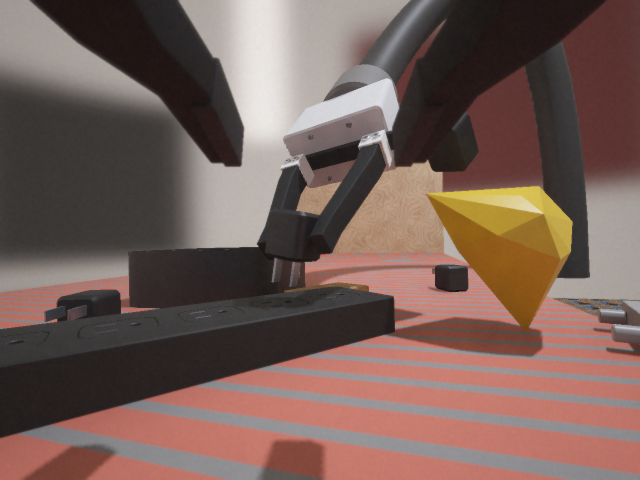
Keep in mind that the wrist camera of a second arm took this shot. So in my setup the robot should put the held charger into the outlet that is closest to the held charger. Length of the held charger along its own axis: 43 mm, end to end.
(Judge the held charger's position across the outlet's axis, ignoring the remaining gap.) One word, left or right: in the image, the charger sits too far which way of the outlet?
right
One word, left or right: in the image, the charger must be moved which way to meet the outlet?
left
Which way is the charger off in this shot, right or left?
It's off to the right.
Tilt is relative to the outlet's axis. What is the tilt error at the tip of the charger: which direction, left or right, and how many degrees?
Left, 9°
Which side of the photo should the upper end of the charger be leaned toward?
The left.
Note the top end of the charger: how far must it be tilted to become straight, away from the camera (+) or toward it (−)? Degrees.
4°
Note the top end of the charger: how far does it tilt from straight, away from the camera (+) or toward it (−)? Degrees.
-4°
